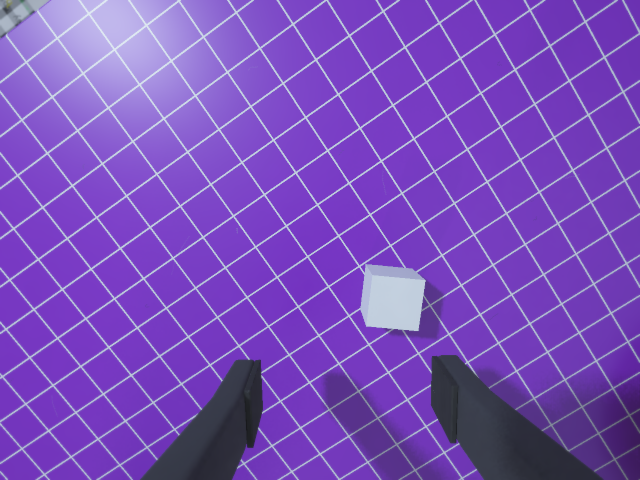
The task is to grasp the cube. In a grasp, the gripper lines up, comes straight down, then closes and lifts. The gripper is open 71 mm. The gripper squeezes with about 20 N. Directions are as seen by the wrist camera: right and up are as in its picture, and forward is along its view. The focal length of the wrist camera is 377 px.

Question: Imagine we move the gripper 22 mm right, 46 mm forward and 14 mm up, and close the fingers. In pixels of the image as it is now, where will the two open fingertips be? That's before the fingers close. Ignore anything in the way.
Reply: (315, 326) and (446, 323)

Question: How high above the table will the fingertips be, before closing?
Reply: 12 mm

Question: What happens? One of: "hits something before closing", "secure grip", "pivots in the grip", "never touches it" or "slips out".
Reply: secure grip

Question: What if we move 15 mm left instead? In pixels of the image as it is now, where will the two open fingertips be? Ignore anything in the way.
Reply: (226, 384) and (395, 380)
